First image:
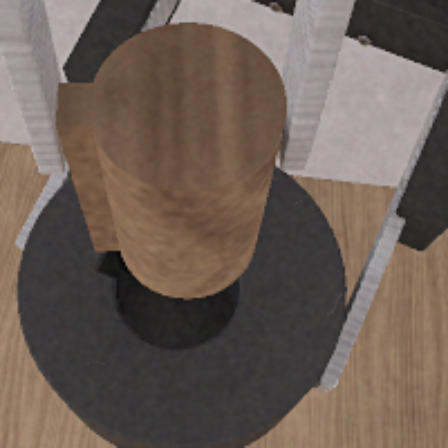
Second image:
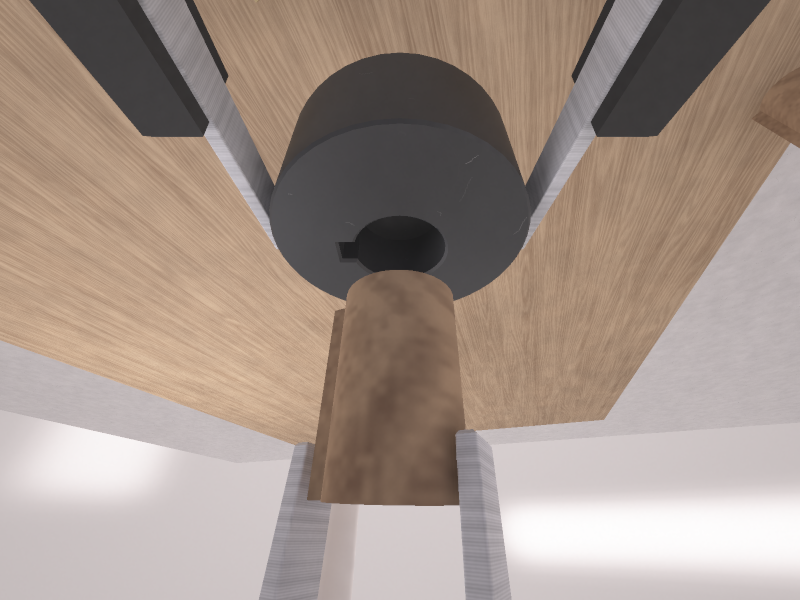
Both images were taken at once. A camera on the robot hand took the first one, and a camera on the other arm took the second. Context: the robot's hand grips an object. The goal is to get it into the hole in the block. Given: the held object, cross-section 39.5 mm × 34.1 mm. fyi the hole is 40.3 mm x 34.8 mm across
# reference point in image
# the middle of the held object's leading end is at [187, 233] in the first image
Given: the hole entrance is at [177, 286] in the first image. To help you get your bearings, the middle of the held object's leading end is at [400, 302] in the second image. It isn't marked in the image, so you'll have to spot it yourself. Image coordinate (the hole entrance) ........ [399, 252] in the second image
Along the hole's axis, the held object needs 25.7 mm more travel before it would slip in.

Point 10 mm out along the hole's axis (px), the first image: [177, 273]
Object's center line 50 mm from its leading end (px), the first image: [187, 115]
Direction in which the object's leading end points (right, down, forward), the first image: [0.01, 0.34, 0.94]
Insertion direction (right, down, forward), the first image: [0.00, 0.33, 0.94]
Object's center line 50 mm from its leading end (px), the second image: [397, 483]
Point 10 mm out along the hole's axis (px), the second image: [399, 273]
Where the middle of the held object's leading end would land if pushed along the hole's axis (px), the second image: [400, 243]
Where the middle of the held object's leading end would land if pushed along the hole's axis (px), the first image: [186, 270]
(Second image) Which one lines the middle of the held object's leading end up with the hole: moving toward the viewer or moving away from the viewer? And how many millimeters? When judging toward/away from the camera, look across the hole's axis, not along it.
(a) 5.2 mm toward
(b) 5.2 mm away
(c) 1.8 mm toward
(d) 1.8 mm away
b
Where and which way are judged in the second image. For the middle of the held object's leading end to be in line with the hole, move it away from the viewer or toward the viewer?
Away
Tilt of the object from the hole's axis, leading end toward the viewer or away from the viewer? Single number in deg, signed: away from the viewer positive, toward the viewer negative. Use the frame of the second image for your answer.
0
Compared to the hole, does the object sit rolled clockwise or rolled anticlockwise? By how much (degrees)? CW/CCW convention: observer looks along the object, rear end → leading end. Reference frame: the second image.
Anticlockwise, 26°
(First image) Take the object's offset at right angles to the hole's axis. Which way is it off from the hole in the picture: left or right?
Right
